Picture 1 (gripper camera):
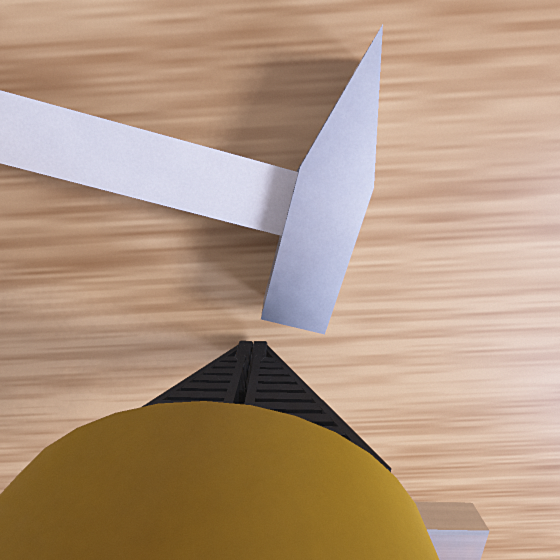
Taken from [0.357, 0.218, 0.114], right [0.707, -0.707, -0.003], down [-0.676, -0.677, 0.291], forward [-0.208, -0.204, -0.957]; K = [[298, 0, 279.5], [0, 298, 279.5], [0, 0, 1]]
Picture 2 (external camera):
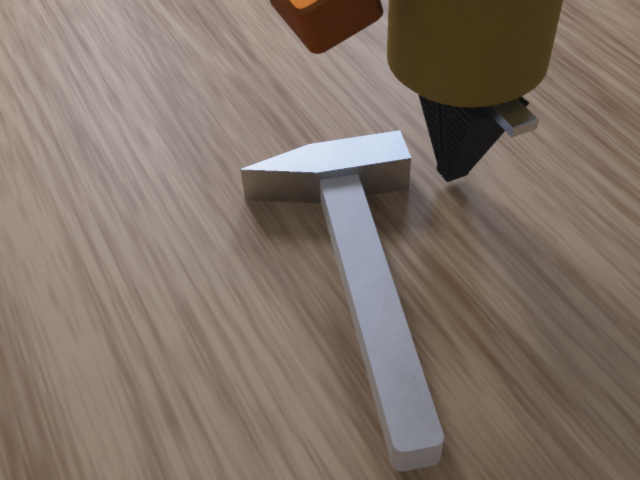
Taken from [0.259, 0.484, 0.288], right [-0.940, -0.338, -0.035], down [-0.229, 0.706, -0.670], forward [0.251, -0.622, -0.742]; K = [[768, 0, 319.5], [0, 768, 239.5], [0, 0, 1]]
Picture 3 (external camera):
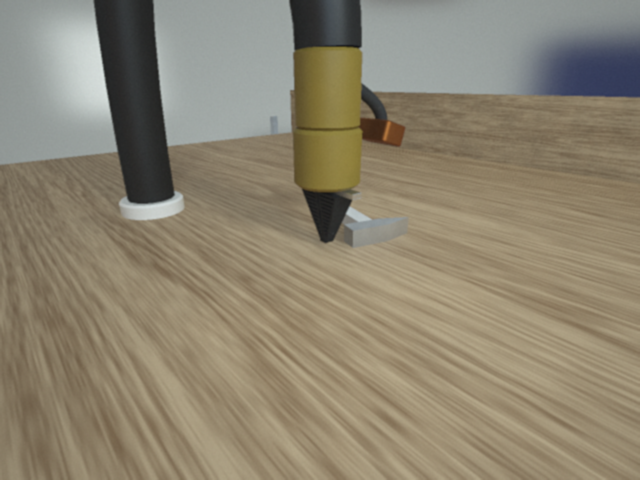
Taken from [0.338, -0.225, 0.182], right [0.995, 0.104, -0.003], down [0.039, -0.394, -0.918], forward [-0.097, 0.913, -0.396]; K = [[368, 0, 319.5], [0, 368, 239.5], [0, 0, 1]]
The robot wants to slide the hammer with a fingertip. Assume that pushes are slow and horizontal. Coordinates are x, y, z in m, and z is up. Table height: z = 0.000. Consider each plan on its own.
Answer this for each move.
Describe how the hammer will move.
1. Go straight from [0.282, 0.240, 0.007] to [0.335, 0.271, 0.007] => It slides, and turns clockwise by about 25° (seen from above).
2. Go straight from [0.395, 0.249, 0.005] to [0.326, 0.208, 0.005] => It slides, and turns counterclockwise by about 40° (seen from above).
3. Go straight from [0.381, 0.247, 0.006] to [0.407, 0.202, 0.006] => It slides, and turns clockwise by about 35° (seen from above).
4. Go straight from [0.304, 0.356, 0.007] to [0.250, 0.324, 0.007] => It slides, and turns counterclockwise by about 20° (seen from above).
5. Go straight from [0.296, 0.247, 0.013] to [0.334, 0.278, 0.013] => It slides, and turns clockwise by about 25° (seen from above).
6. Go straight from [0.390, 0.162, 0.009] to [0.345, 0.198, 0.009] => It slides, and turns clockwise by about 15° (seen from above).
